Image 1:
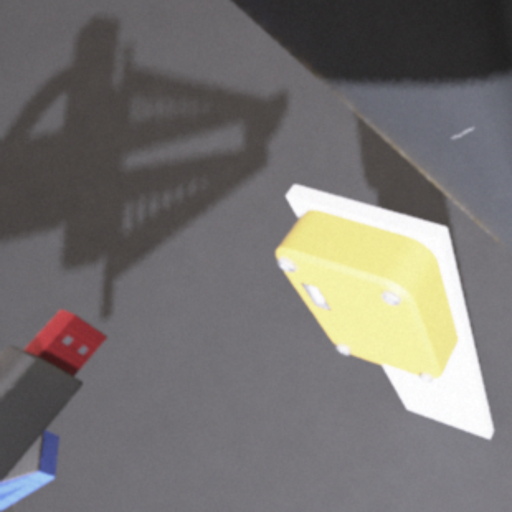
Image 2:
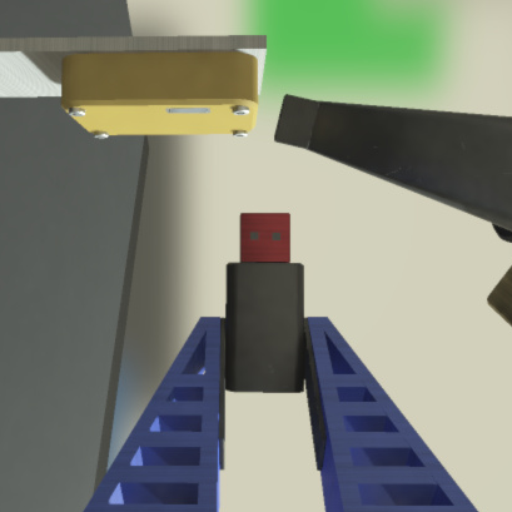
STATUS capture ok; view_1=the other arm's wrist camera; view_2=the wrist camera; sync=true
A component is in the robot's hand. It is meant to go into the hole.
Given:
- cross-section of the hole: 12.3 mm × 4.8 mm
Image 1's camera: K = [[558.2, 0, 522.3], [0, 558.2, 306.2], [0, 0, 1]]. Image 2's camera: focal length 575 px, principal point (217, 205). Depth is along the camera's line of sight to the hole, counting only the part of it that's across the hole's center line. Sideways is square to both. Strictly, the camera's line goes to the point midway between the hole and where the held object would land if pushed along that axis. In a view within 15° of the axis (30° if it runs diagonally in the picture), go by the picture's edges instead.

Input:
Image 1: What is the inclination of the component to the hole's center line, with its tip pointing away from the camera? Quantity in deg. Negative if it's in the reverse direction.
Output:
-1
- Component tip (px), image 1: (85, 323)
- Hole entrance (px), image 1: (316, 297)
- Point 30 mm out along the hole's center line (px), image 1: (259, 384)
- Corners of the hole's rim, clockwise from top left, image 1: (302, 283), (316, 288), (330, 309), (316, 305)
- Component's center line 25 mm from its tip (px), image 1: (5, 413)
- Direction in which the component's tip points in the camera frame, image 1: [0.36, -0.81, 0.46]
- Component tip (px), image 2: (264, 213)
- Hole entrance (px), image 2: (188, 110)
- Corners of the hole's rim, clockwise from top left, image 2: (167, 108), (207, 108), (208, 112), (169, 112)
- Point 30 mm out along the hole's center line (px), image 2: (187, 205)
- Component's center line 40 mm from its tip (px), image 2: (264, 381)
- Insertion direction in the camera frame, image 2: [0.00, -1.00, 0.10]
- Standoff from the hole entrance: 36 mm
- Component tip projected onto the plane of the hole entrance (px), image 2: (263, 71)
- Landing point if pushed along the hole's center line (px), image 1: (177, 218)
